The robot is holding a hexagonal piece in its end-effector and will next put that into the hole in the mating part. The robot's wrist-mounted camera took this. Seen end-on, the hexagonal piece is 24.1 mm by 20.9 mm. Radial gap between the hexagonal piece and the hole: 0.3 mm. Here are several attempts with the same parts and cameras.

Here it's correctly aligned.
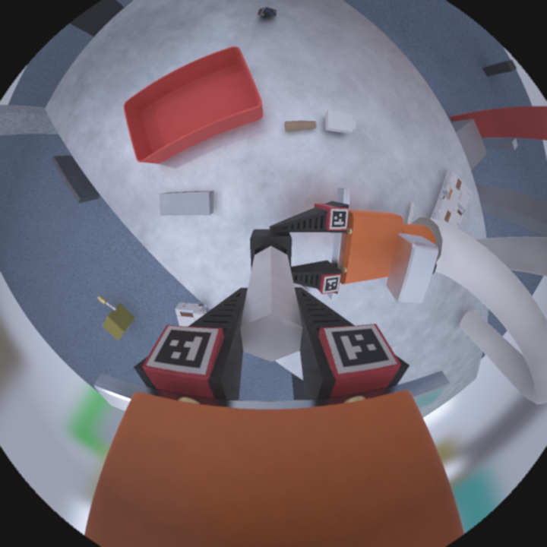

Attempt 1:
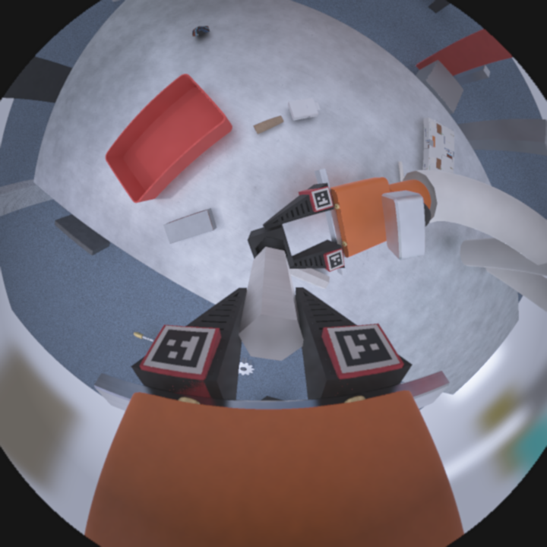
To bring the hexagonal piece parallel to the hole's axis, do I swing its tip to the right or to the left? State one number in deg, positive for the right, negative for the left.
0

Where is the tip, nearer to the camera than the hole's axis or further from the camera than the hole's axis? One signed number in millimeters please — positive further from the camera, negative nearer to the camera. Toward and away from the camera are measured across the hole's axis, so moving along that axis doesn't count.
0

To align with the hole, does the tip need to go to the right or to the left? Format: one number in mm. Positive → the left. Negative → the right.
0
